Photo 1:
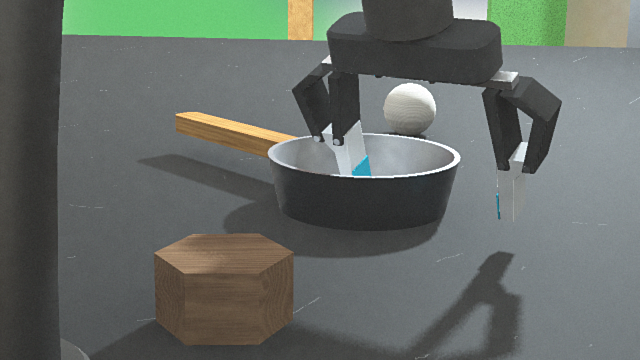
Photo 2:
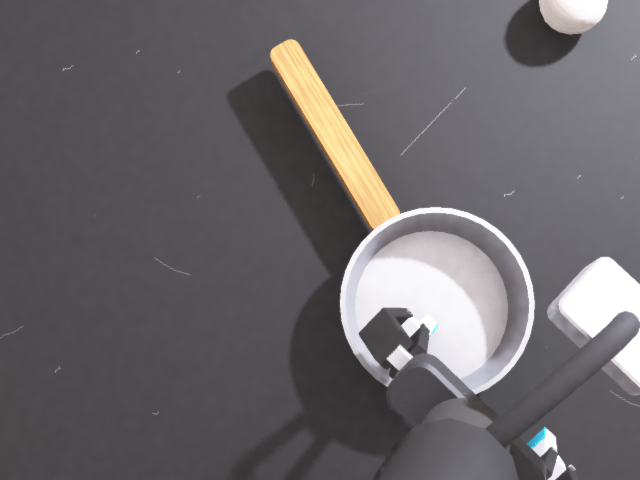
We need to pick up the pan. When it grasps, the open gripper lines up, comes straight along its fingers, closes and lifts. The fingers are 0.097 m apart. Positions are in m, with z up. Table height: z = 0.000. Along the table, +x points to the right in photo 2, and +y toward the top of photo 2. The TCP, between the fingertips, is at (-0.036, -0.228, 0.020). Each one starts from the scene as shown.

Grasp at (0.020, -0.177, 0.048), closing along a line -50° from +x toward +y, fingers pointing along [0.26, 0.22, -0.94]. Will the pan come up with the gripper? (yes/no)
no

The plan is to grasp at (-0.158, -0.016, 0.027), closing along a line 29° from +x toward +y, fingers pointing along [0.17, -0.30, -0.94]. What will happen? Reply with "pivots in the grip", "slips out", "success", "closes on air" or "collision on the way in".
pivots in the grip

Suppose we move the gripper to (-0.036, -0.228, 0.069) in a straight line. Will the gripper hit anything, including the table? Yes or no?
No

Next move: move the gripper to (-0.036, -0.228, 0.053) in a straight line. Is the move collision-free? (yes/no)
yes

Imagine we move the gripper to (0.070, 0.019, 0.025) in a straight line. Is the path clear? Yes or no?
No

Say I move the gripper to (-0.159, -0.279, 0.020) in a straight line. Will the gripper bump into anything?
Yes.
